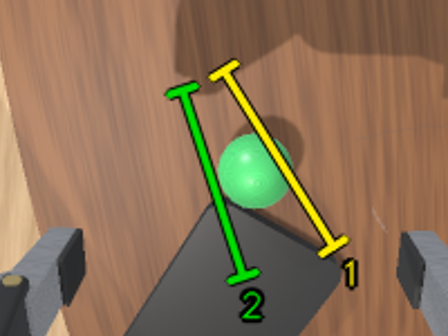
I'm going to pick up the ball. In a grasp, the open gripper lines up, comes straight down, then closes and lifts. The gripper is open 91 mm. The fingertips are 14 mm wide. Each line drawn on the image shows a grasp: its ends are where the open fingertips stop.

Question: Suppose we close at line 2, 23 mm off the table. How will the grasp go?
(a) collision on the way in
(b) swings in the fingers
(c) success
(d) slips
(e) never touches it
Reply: d
